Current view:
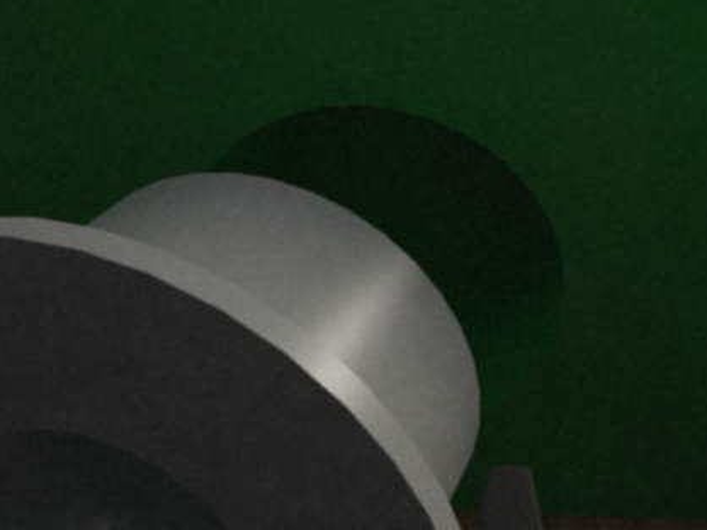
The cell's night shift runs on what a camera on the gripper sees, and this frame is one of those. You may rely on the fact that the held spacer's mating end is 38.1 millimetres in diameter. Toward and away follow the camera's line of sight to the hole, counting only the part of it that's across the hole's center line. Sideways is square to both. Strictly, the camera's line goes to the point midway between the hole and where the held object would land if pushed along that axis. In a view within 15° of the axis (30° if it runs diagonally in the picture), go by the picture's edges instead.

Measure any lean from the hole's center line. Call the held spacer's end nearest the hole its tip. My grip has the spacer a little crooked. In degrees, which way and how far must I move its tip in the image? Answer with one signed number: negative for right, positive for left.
8°

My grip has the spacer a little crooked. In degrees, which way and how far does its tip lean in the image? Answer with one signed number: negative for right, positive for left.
-8°

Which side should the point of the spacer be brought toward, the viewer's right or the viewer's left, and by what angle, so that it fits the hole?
The viewer's left, 8°

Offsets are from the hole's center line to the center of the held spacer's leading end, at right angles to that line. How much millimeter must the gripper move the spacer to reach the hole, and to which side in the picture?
4.4 mm to the right

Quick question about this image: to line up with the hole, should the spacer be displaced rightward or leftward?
It should be displaced rightward.

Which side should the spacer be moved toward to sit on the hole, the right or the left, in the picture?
right
